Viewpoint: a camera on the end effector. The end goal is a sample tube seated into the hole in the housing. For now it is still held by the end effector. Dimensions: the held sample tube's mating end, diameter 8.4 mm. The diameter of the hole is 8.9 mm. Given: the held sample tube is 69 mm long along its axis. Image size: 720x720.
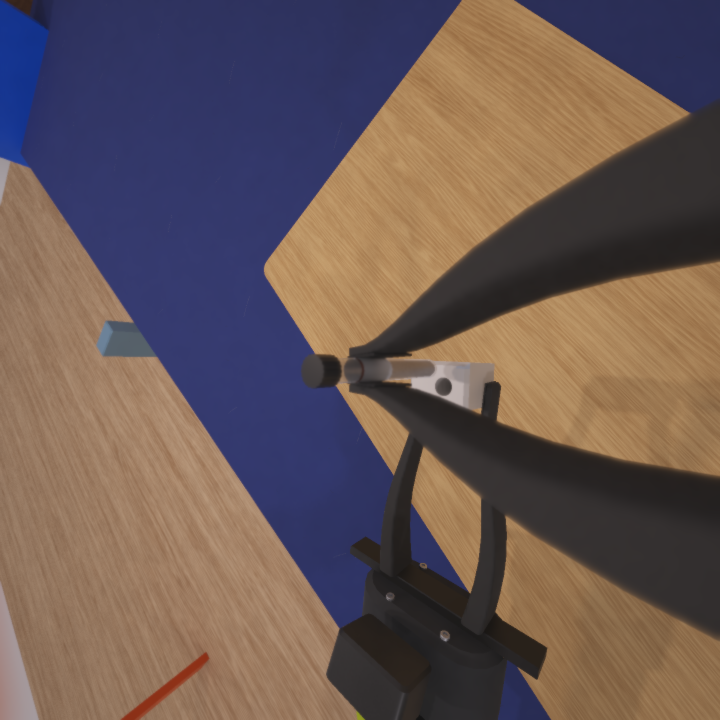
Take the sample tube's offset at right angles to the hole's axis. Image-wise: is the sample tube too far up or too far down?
Too far up

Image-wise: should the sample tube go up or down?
Down
